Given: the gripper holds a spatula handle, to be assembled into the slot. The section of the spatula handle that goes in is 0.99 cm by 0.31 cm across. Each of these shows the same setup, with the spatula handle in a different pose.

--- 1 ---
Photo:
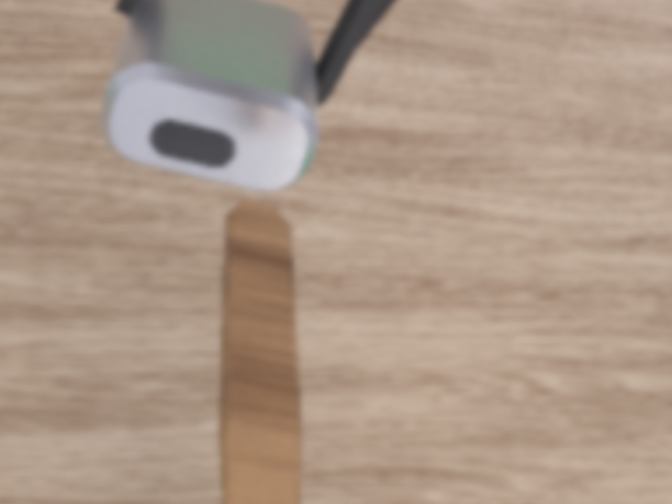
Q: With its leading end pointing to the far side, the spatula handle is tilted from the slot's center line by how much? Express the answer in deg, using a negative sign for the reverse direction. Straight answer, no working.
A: -4
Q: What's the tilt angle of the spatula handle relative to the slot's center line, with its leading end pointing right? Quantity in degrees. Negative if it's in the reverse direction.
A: -2

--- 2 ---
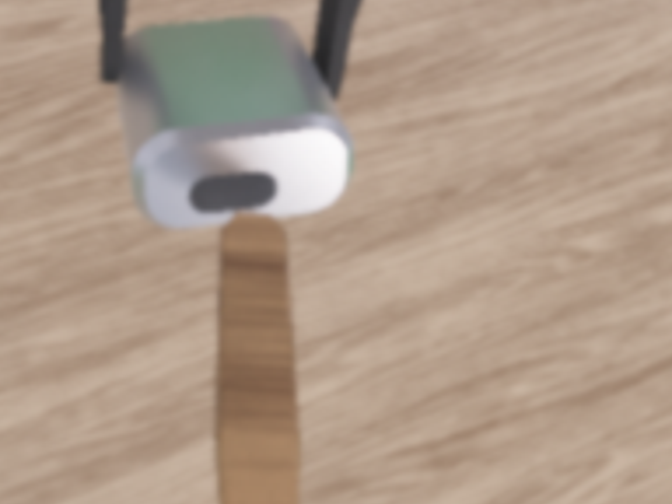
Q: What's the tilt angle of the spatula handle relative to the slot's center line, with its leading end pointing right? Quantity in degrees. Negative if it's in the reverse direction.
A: 10

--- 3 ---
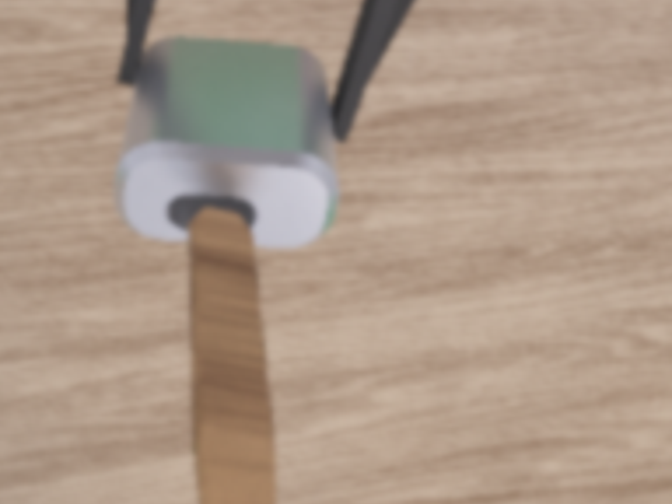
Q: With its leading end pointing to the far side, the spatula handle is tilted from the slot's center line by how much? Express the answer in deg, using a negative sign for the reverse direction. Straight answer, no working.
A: 0
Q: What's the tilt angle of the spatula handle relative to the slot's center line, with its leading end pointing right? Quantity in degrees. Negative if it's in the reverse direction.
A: -4

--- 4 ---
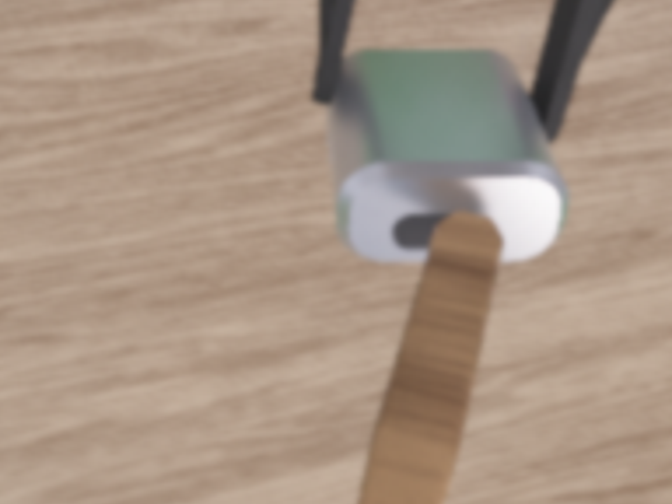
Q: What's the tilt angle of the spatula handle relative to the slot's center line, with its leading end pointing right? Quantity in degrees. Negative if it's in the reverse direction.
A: 18

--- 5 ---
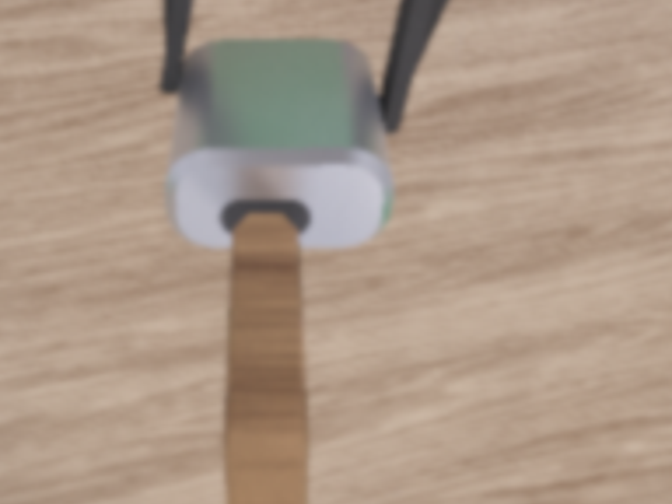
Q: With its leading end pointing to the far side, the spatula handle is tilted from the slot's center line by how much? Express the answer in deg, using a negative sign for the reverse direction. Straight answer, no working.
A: 0
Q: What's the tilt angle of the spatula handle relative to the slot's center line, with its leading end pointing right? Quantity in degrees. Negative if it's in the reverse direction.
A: 0

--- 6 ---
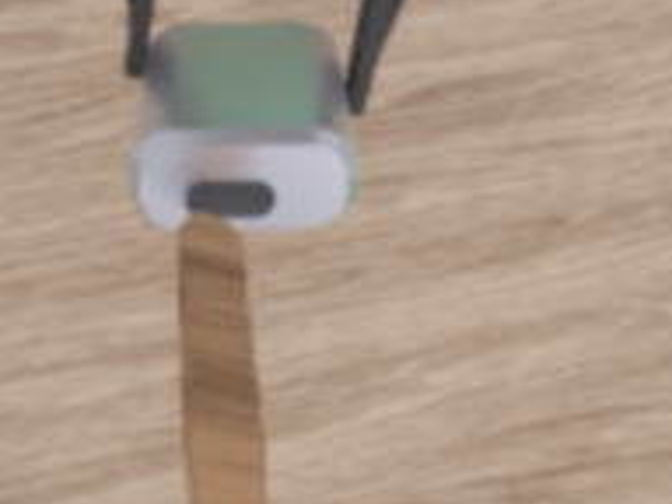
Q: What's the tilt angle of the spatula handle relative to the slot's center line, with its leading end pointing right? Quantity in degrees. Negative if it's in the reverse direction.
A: -4

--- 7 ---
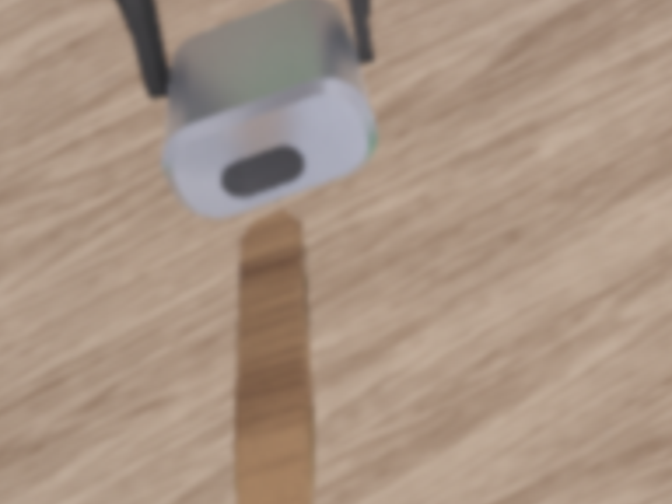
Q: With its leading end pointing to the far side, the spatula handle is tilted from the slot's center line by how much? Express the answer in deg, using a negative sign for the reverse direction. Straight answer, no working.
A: -3
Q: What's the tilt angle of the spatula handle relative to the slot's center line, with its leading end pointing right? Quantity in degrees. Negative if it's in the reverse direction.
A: 2

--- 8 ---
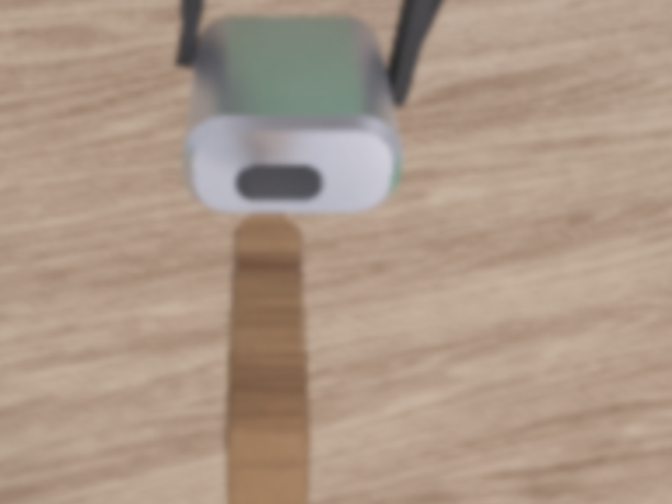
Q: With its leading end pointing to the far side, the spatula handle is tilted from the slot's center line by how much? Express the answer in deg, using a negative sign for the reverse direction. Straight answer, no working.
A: 0
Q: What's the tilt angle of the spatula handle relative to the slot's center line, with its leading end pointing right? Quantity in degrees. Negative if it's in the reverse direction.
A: 0
